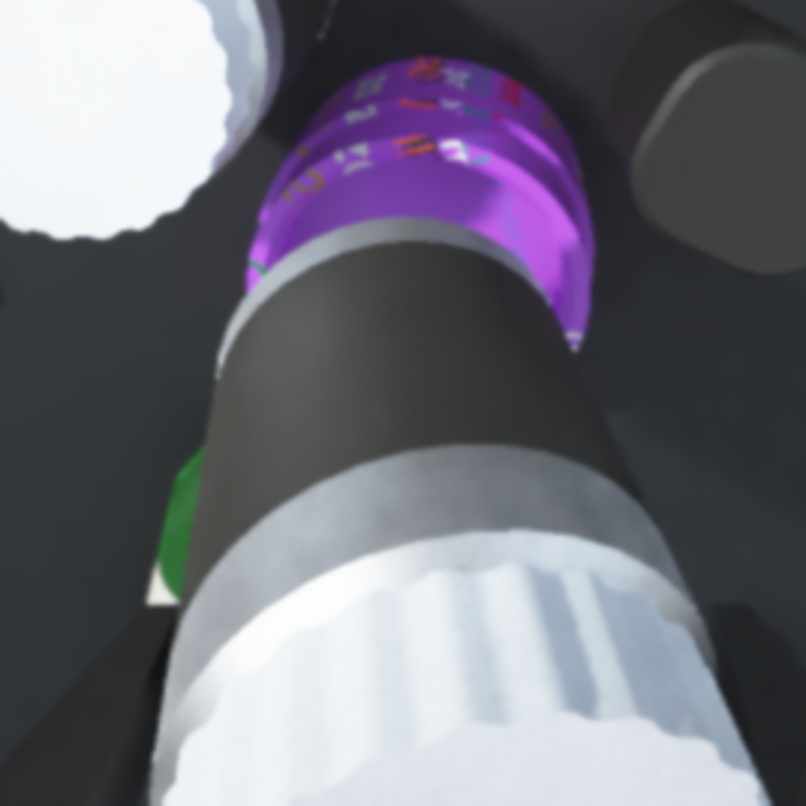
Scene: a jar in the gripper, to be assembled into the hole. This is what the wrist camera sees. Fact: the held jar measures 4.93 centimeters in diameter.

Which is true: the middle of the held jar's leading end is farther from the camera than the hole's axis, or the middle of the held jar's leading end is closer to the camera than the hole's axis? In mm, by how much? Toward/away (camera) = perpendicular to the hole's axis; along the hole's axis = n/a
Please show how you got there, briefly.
Leading end at (394, 362), hole at (419, 295)
Gap along the axis ≈ 32.1 mm
Pushed straight in, it lands at (415, 254)
Its miss has a component of 40.0 px closer to the camera
Scale that way ≈ 4.78 px/mm
Offset = 40.0 / 4.78 = 8.4 mm
Answer: Closer, 8.4 mm
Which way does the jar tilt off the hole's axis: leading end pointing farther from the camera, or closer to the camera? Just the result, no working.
Farther
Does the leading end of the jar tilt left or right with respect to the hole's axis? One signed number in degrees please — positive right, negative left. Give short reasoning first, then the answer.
Leading end at (394, 362)
50 mm back along its center line: (440, 674)
If it were straight, that would be at (328, 688)
The difference has a component of 106.9 px right
At about 10.57 px/mm, that's 106.9 / 10.57 = 10.1 mm
Its back end leans asin(10.1 / 50) = 12° that way, so its leading end points left
Answer: -12
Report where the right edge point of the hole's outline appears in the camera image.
(561, 320)
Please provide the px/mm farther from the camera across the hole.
4.7
